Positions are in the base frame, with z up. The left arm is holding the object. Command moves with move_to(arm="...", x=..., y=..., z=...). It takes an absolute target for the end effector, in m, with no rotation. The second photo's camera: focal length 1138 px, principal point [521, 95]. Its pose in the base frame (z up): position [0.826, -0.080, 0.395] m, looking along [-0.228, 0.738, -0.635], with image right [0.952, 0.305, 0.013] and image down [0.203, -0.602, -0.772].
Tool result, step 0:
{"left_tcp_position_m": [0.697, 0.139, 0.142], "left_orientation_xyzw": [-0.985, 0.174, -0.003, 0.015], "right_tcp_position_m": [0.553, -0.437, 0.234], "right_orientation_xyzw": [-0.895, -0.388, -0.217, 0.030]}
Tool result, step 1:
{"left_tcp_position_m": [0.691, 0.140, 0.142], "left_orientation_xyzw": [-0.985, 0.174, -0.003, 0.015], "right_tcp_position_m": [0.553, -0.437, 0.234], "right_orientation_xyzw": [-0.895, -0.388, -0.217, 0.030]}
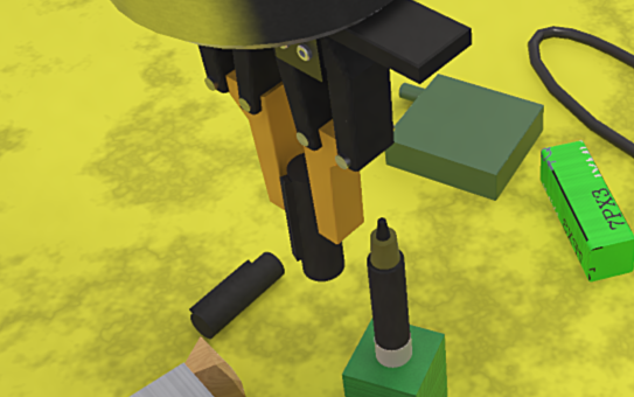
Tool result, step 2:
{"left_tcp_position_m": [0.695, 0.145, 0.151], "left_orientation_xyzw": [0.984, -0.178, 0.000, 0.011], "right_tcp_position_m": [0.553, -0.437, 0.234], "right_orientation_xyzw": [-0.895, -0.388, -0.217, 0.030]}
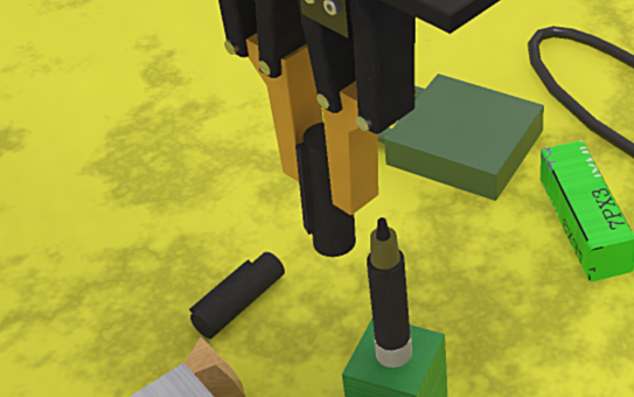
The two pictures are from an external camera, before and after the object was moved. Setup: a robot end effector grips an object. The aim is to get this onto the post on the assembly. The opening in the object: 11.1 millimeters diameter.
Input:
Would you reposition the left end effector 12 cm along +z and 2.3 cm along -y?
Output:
move_to(arm="left", x=0.695, y=0.122, z=0.271)

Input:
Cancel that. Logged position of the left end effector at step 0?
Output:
[0.697, 0.139, 0.142]

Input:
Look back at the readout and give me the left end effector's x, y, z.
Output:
[0.695, 0.145, 0.151]
